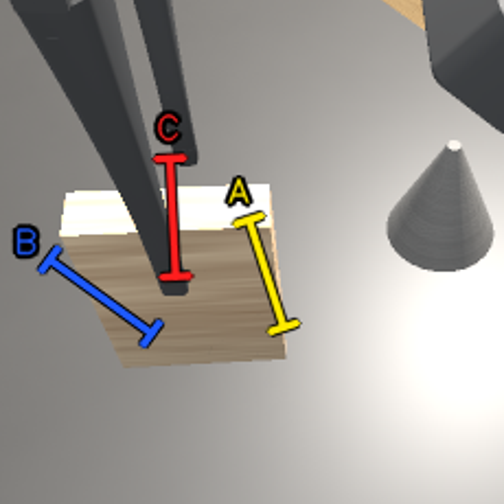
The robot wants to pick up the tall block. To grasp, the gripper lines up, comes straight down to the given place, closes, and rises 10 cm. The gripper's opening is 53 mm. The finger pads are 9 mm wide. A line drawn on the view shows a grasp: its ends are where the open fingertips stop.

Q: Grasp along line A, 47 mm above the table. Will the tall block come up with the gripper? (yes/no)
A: yes
